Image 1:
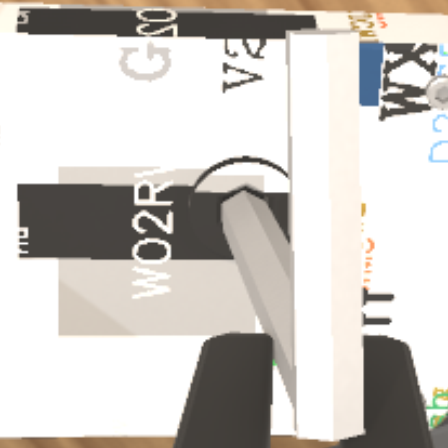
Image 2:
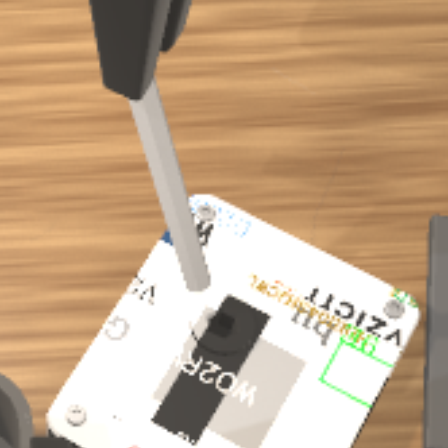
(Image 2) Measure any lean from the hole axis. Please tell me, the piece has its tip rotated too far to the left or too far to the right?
Too far to the right.
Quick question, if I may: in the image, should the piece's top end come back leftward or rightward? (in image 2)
It should come back 19.9° rightward.
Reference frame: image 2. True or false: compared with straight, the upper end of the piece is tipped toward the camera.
False
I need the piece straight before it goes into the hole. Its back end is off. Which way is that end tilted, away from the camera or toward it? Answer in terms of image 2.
Away from the camera.
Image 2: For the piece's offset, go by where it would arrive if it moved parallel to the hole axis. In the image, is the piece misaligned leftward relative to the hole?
Yes
